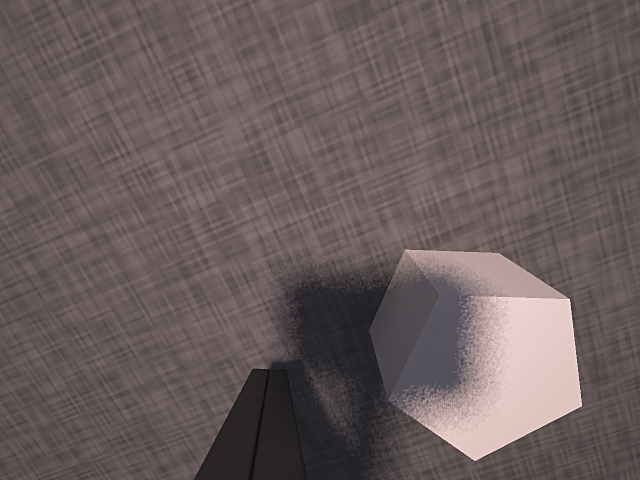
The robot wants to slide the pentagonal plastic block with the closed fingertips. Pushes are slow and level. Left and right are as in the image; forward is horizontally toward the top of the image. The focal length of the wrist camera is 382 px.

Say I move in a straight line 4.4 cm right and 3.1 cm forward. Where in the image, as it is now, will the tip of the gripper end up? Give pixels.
[466, 265]

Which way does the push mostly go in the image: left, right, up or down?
right

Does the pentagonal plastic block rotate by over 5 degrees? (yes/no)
yes
